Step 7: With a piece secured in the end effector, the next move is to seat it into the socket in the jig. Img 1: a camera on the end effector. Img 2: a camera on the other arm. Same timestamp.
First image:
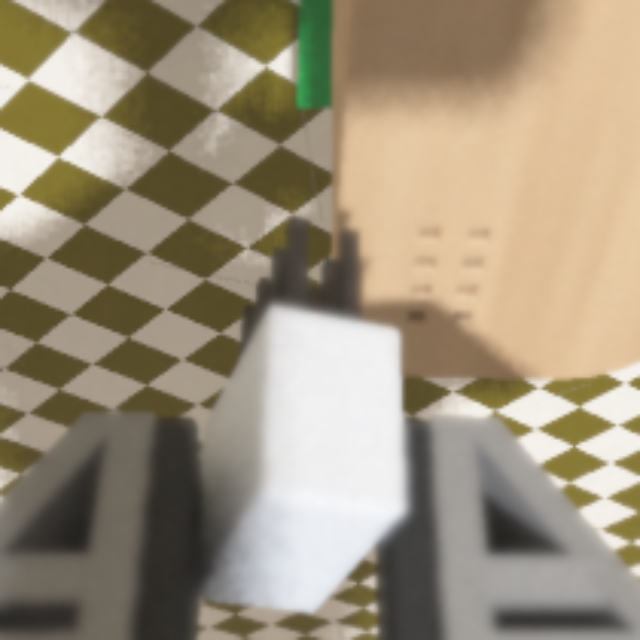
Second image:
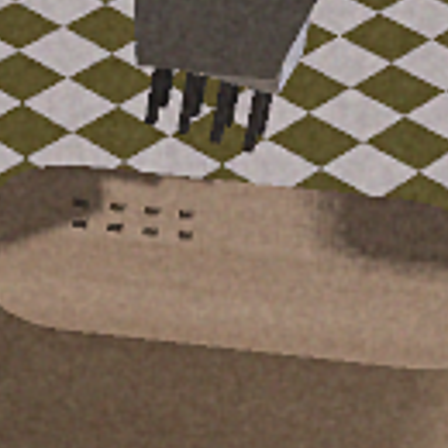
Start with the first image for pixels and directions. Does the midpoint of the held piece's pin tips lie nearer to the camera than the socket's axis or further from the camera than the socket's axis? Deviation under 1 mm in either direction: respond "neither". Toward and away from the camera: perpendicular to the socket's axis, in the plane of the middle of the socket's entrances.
nearer
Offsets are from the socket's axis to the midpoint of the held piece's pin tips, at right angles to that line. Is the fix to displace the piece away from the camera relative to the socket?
Yes
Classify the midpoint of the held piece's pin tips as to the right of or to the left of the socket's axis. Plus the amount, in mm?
left, 10.4 mm
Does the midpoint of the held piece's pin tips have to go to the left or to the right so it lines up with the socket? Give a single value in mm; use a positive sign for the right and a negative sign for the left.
10.4
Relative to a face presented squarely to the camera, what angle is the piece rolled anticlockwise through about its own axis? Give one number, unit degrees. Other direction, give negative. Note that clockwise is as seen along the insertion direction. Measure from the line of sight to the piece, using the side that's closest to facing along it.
-17
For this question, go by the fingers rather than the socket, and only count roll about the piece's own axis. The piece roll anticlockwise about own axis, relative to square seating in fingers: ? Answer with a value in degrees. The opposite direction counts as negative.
-17
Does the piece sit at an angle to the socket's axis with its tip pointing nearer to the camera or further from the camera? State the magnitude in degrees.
0 degrees
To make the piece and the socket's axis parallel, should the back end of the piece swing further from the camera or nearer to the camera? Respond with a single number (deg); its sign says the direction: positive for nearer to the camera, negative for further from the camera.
0
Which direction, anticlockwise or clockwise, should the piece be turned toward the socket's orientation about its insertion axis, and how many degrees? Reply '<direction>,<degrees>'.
anticlockwise,17
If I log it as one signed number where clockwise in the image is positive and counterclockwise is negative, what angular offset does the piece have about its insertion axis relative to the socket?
17°
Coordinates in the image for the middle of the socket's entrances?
(446, 278)
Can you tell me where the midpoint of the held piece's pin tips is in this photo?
(298, 273)
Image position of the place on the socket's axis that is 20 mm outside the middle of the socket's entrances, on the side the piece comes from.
(463, 534)
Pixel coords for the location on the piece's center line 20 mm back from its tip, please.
(291, 557)
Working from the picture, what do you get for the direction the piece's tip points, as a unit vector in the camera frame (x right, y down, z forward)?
[-0.03, -0.76, 0.65]
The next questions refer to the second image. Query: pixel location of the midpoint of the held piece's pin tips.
(205, 127)
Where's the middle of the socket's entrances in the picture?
(132, 218)
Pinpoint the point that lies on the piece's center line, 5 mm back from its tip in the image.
(212, 84)
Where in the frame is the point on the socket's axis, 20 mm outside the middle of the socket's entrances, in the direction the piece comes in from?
(160, 42)
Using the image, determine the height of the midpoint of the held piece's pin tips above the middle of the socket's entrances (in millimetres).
4.3 mm
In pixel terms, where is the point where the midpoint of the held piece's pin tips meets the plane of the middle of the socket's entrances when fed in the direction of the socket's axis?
(198, 162)
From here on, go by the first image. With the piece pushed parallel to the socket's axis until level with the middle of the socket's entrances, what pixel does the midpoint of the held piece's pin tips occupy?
(299, 223)
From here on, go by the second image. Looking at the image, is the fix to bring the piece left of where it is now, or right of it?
The fix is to bring it left.
